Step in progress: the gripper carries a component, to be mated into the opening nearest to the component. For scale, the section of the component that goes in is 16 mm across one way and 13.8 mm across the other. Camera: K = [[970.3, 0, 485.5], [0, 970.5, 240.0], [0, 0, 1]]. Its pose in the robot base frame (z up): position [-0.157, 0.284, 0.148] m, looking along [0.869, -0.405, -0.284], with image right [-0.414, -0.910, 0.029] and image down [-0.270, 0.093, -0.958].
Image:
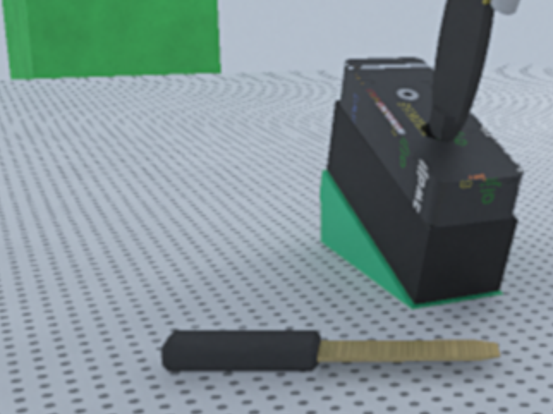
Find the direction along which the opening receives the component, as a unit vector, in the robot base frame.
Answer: [0.34, 0.03, -0.94]

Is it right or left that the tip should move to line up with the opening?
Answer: left

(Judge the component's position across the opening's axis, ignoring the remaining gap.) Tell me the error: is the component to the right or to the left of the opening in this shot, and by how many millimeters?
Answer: To the right, 2.8 millimeters

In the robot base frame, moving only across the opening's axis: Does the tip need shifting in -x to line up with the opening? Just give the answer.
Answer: no

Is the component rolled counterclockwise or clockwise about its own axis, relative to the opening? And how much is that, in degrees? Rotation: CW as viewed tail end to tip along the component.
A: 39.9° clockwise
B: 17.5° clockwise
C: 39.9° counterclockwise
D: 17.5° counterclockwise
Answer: D

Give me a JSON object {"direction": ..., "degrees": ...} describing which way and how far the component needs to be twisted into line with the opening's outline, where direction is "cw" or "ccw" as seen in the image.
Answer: {"direction": "cw", "degrees": 17.5}

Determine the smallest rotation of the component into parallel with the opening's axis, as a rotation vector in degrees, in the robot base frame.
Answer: [-1, -2, 0]

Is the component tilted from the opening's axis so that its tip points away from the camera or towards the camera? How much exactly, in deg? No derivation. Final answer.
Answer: 2.5° towards

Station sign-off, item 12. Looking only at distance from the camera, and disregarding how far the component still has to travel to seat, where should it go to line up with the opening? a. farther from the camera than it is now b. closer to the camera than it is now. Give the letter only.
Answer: a
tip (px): (444, 135)
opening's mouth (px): (438, 131)
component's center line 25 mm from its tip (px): (455, 82)
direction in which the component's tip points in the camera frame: [-0.20, 0.83, 0.52]

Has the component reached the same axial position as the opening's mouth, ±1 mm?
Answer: yes
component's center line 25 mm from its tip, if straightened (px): (455, 83)
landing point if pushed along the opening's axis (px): (444, 137)
